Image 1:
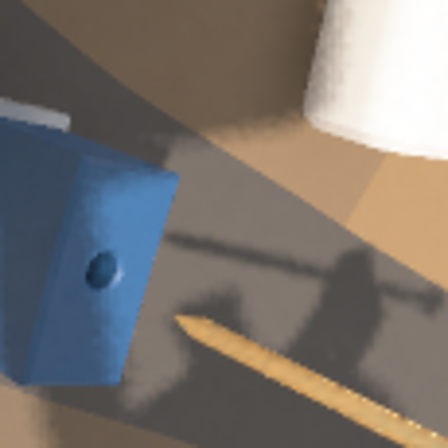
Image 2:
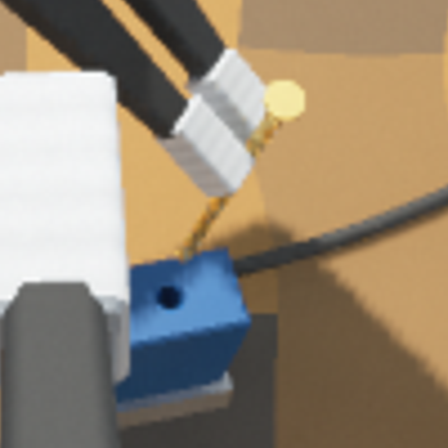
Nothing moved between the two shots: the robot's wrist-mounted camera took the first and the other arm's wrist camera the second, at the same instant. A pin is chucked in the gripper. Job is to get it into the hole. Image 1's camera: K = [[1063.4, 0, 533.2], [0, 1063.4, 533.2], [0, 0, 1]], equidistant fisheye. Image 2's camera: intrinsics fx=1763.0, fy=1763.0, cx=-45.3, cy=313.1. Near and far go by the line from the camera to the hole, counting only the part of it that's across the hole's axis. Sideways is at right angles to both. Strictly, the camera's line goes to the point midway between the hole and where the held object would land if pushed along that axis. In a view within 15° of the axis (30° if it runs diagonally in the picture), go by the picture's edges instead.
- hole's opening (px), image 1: [104, 272]
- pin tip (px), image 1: [173, 315]
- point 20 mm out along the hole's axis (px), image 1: [201, 323]
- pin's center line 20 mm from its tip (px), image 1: [301, 379]
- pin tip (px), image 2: [180, 260]
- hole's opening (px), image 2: [170, 296]
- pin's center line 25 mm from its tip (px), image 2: [207, 219]
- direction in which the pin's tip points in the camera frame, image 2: [-0.06, 0.26, 0.96]
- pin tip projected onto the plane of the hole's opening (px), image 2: [166, 294]
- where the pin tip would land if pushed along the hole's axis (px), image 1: [100, 276]
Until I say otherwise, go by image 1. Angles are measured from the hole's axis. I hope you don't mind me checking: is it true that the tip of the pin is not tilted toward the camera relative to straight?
No
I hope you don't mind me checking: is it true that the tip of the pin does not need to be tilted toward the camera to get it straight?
Yes
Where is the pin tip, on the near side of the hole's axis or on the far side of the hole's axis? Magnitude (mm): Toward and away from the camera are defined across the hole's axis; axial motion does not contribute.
near side, 0.3 mm
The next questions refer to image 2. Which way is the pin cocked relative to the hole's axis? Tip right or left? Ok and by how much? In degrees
left, 4°
